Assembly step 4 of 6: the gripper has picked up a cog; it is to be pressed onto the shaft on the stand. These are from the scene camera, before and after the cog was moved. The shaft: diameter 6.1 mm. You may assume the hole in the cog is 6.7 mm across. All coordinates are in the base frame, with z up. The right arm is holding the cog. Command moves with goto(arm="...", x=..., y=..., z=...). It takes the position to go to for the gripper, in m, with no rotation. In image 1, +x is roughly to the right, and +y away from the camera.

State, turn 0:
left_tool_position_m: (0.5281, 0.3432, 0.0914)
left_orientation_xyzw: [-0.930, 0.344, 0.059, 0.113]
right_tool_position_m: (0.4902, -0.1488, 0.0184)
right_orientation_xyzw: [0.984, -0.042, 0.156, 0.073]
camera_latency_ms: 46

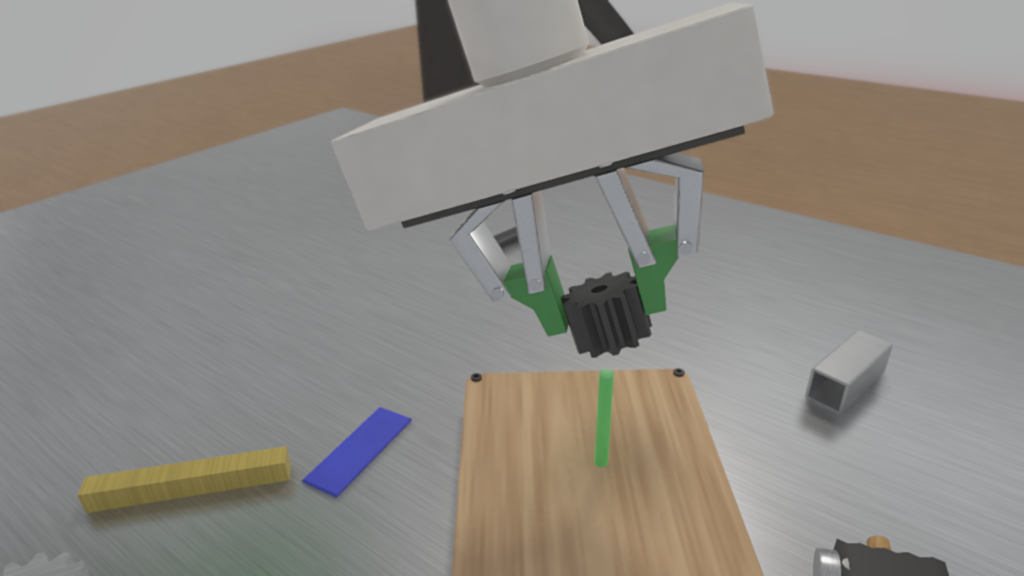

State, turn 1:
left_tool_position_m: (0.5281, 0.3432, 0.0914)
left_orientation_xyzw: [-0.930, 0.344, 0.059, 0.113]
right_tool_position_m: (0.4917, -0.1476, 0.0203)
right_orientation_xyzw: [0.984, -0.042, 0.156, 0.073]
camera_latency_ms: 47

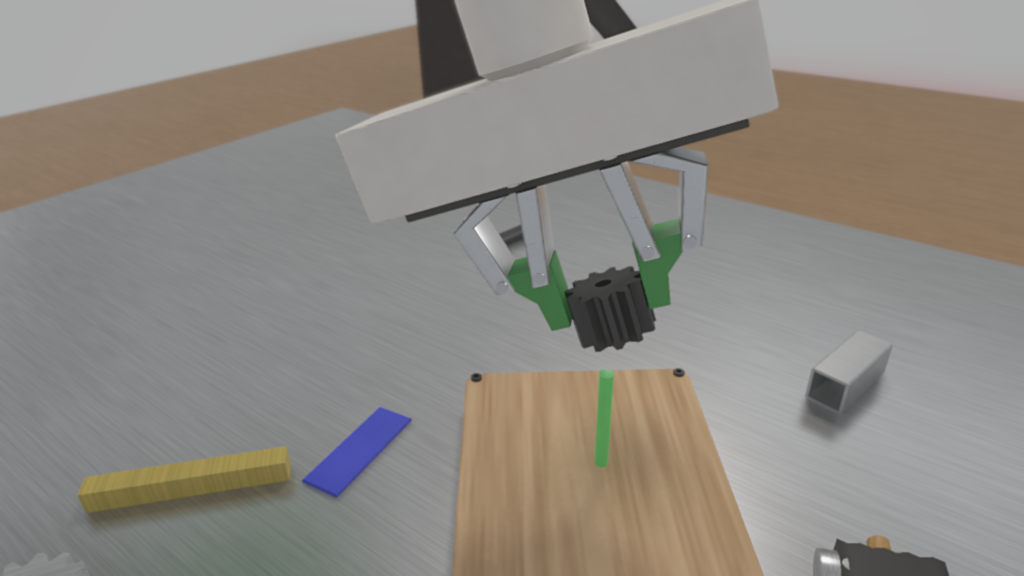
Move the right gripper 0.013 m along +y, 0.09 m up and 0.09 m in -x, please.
goto(arm="right", x=0.4017, y=-0.1346, z=0.1103)
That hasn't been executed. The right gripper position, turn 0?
(0.4902, -0.1488, 0.0184)
